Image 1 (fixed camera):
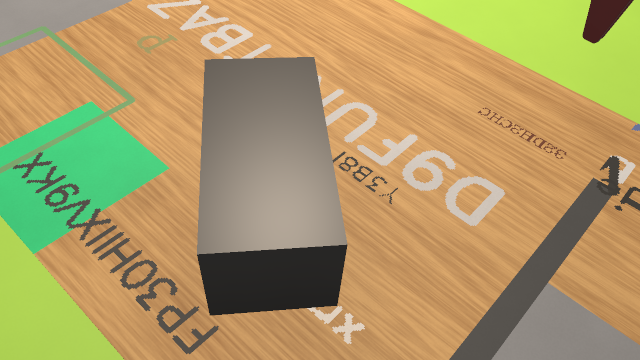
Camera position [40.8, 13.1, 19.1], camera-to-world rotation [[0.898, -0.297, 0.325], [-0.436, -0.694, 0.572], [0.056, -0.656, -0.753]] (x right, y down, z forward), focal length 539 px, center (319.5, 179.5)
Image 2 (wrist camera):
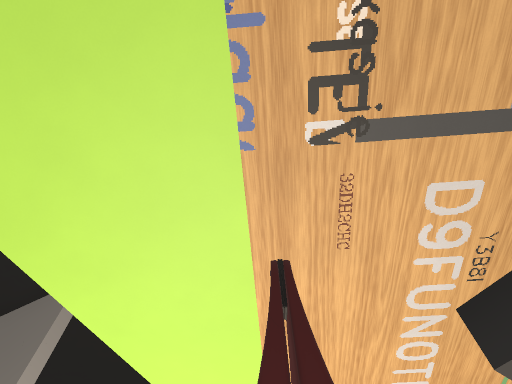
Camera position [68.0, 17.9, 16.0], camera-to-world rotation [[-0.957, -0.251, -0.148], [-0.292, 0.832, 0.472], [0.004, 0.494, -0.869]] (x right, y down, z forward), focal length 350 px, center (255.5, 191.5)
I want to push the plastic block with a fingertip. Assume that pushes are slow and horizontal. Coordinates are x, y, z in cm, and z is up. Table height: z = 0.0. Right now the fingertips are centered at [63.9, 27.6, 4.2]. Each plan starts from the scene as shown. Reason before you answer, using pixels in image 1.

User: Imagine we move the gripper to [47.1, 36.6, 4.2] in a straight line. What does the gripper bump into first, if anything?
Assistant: Path of the gripper's tip: [591, 38] to [211, 11]
Height above the table: 4.2 cm to 4.2 cm
Nothing is in the way.
Answer: Nothing

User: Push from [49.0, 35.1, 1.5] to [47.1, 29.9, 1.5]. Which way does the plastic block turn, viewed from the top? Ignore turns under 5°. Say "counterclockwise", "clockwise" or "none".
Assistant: Center of mass: [266, 174]
Path: [259, 62] to [263, 136]
The line of the push goes through the center of mass.
That leaves almost no lever to turn it.
Answer: none
